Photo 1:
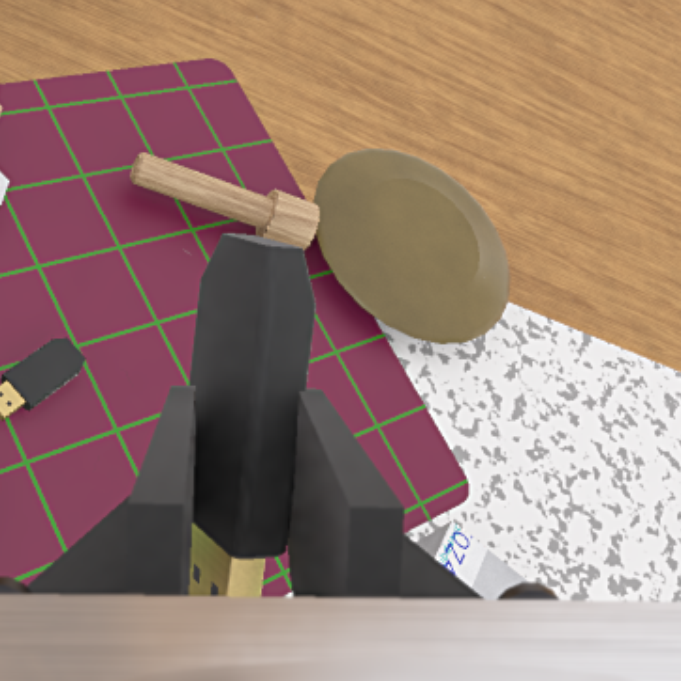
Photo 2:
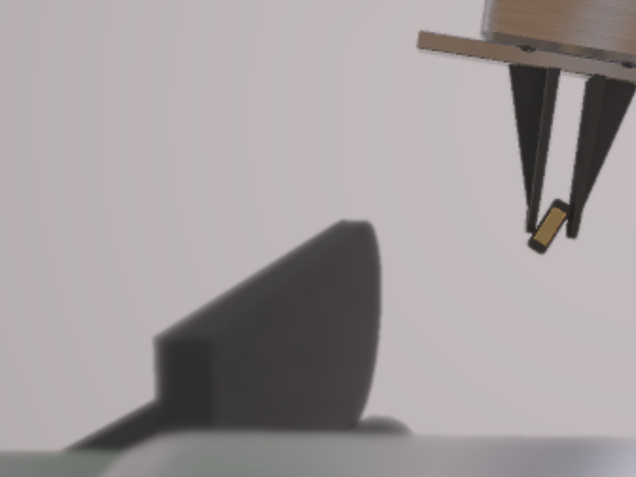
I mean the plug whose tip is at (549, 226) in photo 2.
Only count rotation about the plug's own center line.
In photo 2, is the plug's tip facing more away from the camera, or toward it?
toward
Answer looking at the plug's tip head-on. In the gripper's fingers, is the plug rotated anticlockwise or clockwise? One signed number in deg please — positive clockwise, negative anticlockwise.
24
